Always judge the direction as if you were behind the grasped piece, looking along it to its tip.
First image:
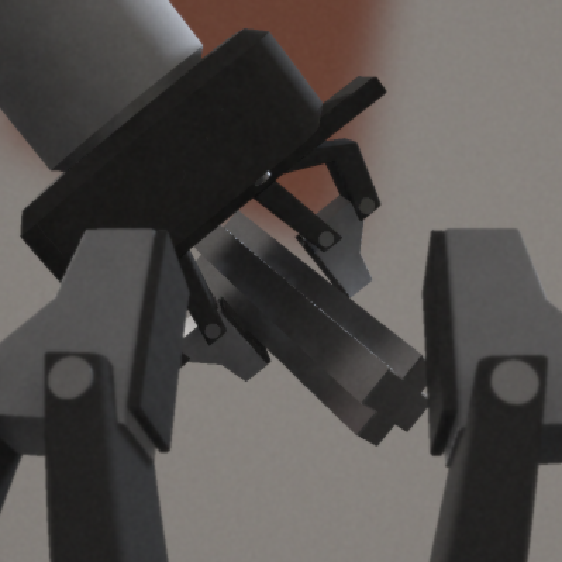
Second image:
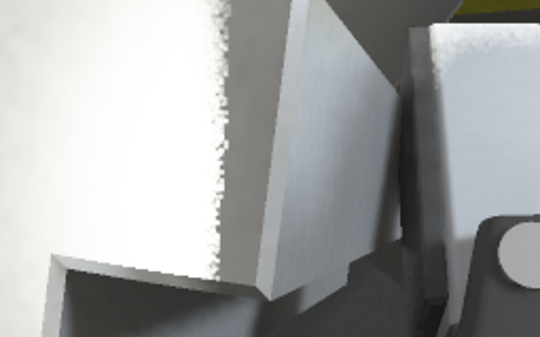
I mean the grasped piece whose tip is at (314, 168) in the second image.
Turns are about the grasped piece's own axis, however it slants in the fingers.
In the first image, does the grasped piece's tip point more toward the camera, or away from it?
Toward
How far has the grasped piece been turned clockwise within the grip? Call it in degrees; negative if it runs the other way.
7.3
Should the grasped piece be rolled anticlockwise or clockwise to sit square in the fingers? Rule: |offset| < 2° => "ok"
Anticlockwise
